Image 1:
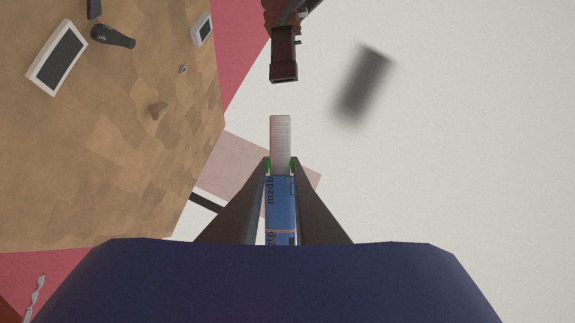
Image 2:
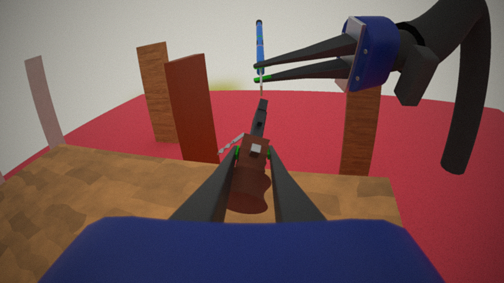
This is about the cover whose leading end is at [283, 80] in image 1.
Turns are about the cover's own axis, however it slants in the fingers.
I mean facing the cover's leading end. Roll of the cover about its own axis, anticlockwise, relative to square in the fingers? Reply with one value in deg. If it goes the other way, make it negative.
14
